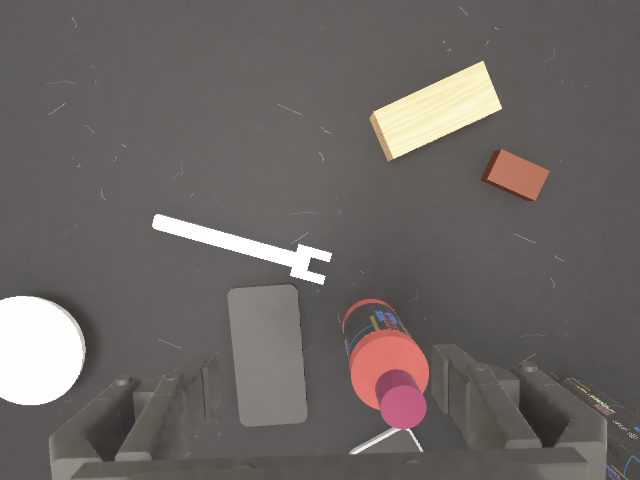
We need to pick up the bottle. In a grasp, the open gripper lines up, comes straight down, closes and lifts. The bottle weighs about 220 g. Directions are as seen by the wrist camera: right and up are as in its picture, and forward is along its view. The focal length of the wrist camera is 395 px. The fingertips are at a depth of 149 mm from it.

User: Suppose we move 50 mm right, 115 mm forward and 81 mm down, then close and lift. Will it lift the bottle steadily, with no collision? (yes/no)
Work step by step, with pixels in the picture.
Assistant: Open fingertips: (337, 437) and (456, 433)
Their height above the table: 130 mm
Way in: clear.
Between the pads: nothing. They close 9 mm to the side of it.
Answer: no

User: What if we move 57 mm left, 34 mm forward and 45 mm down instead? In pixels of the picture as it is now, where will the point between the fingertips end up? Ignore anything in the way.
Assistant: (201, 444)

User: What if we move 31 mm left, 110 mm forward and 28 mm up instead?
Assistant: (275, 273)
